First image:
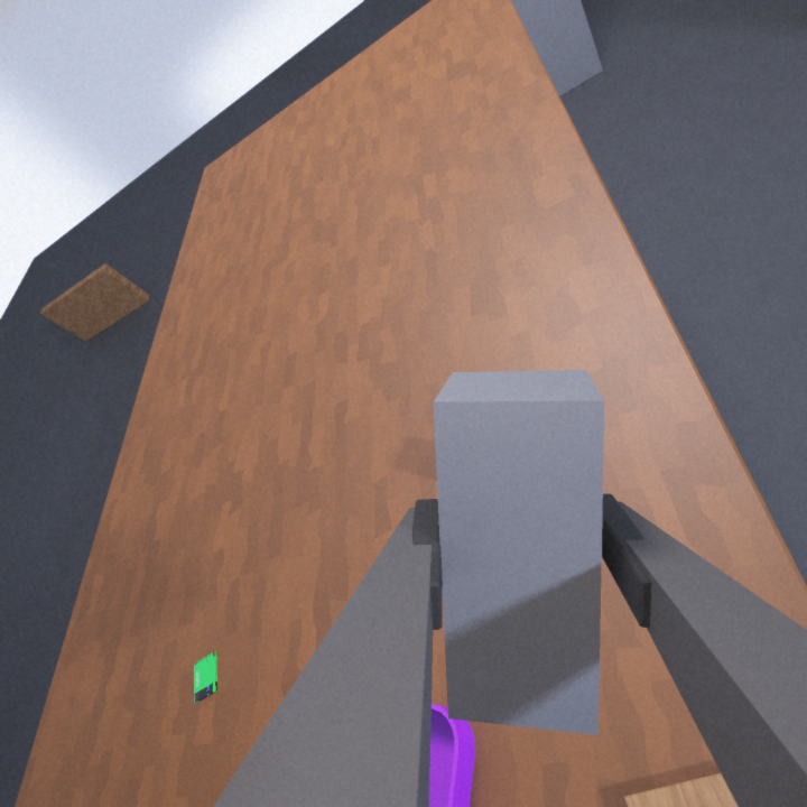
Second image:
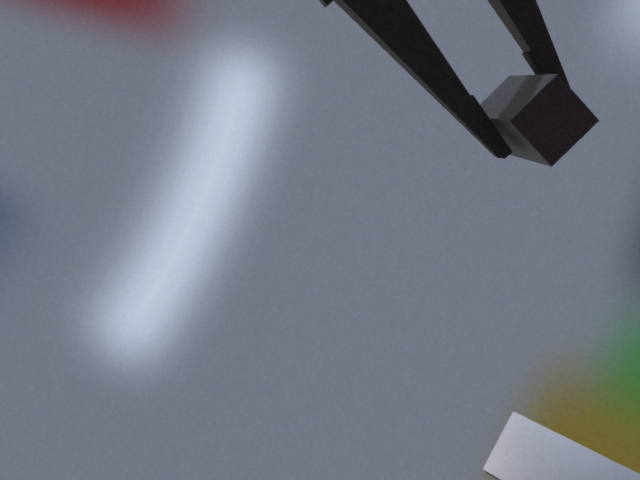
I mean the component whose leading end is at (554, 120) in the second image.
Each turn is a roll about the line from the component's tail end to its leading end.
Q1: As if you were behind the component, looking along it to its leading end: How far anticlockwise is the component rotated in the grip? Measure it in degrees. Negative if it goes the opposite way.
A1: -7.8
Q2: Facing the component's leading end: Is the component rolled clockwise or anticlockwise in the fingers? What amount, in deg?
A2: 7.8° anticlockwise
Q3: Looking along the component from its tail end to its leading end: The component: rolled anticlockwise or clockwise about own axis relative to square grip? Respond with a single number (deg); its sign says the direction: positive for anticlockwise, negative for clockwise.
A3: -7.8
